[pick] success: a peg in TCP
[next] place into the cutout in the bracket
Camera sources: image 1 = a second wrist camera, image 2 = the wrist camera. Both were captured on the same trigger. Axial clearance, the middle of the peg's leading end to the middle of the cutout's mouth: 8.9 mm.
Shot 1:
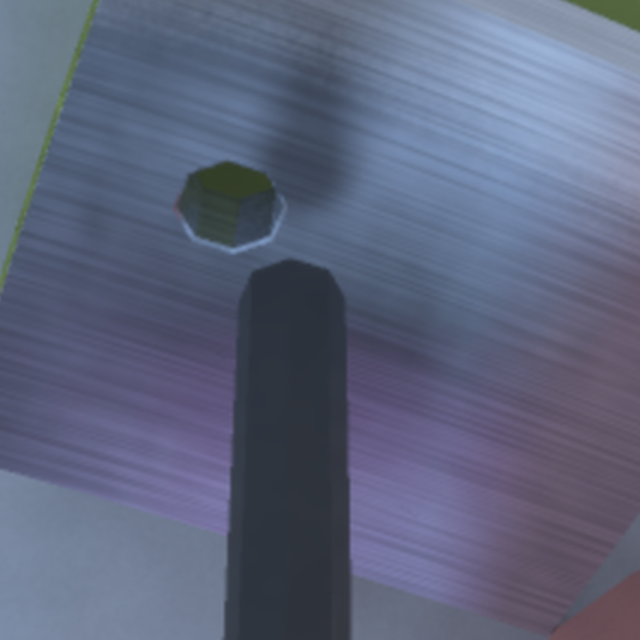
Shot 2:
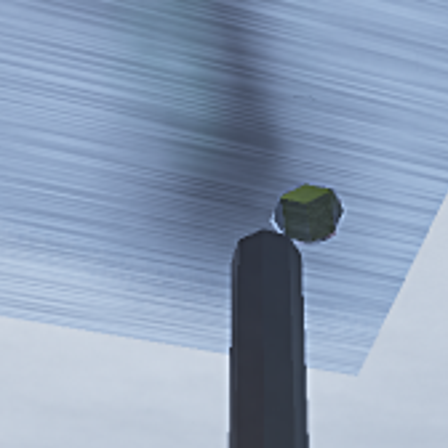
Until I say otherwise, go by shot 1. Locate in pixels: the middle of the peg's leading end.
[292, 299]

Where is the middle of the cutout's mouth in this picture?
[229, 207]

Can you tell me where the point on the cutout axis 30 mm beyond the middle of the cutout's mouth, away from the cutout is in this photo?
[188, 469]

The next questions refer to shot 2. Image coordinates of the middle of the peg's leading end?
[266, 258]

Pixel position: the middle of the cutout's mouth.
[308, 216]

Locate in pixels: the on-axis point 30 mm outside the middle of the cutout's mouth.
[333, 411]

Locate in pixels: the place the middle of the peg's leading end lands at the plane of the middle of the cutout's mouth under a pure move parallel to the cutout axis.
[261, 205]

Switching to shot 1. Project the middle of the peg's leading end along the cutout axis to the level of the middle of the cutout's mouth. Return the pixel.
[299, 231]

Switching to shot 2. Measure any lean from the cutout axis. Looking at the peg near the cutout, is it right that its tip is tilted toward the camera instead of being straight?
No

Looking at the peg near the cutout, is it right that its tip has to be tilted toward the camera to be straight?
Yes

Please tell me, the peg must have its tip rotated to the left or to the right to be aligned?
To the left.

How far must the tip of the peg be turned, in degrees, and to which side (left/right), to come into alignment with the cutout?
3 degrees, left

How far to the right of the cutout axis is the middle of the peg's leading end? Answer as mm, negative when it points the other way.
-5

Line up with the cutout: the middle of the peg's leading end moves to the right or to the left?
right

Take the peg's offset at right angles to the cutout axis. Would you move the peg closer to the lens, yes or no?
No

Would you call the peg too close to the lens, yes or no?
Yes
